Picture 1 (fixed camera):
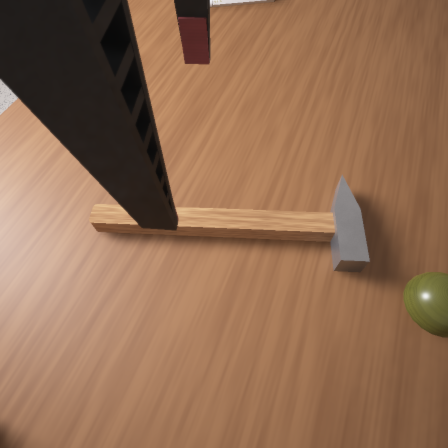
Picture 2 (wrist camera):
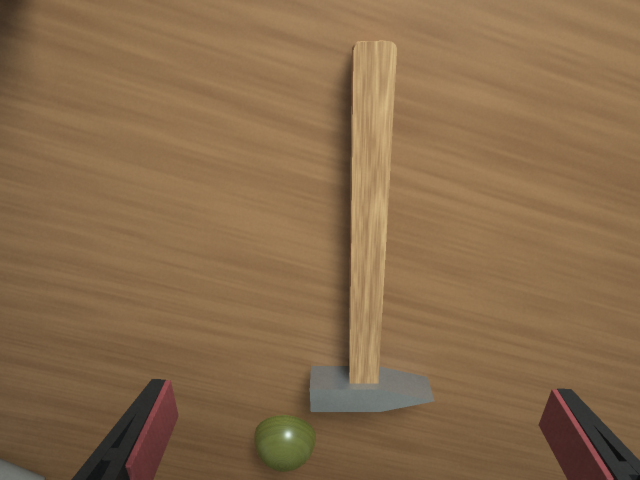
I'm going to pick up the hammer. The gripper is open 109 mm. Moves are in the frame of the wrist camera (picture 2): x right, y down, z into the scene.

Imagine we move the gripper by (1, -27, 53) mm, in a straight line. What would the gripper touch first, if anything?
Nothing

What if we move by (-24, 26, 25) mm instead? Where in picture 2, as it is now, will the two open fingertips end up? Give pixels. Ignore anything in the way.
(133, 444) and (438, 452)

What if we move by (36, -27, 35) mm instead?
(302, 292) and (588, 298)
